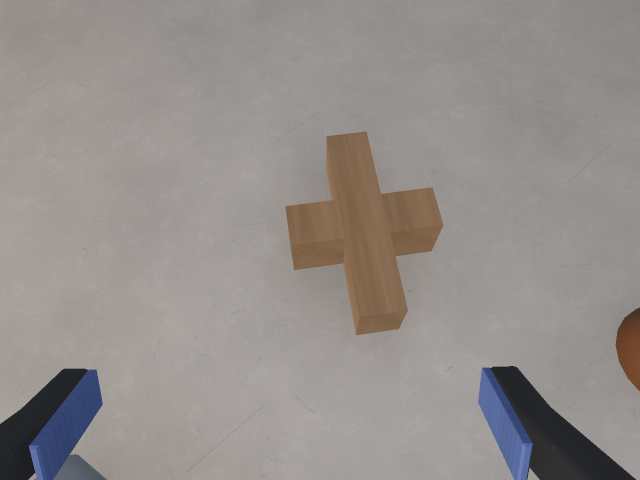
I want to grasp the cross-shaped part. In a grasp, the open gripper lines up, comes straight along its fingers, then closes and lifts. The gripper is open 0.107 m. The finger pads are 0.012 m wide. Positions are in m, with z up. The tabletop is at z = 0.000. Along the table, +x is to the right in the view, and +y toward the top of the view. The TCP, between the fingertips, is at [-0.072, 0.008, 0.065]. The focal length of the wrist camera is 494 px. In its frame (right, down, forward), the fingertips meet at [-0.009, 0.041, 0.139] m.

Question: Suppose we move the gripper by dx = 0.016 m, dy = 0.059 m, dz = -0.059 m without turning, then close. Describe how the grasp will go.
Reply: It's held firmly, and lifts cleanly.

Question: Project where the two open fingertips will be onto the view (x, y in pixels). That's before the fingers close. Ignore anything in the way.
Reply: [216, 273] and [459, 271]
